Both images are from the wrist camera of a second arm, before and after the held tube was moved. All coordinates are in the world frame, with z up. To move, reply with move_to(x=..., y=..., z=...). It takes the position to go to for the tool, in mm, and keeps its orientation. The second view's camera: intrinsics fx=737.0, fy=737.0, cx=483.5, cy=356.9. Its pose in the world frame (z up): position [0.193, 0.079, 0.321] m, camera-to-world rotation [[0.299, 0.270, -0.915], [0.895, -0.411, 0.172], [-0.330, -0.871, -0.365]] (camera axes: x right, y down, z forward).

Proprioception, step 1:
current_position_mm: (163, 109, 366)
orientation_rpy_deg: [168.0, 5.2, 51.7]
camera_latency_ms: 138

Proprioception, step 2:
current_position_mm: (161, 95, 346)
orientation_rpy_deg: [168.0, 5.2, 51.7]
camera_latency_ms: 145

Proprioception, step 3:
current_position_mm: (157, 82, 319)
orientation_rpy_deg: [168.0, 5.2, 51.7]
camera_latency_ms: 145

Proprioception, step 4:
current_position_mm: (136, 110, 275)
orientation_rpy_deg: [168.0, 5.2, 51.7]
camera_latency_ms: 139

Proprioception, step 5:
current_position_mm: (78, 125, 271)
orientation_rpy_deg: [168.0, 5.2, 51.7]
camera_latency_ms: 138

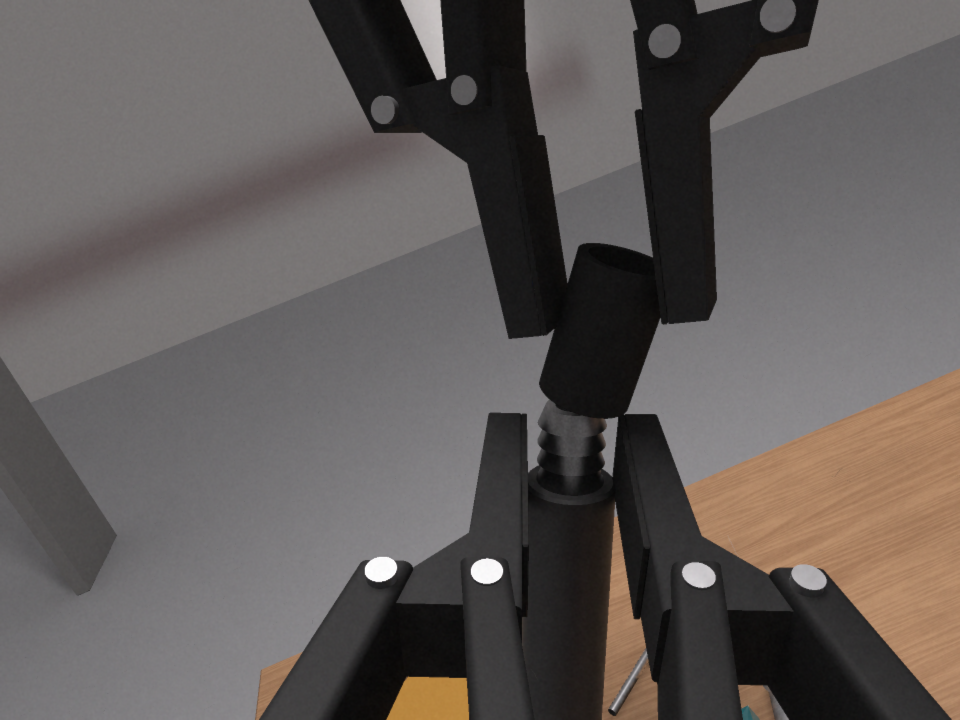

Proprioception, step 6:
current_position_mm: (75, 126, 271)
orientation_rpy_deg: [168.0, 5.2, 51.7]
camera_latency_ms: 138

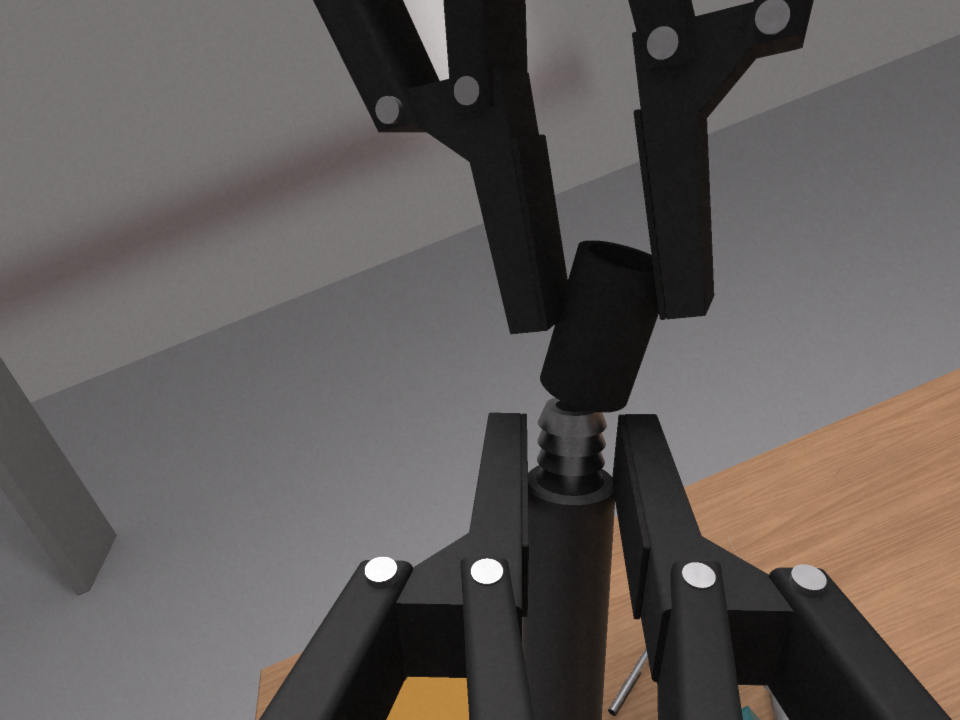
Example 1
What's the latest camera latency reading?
138 ms
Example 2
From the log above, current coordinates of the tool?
(75, 126, 271)
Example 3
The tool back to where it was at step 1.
move_to(x=163, y=109, z=366)
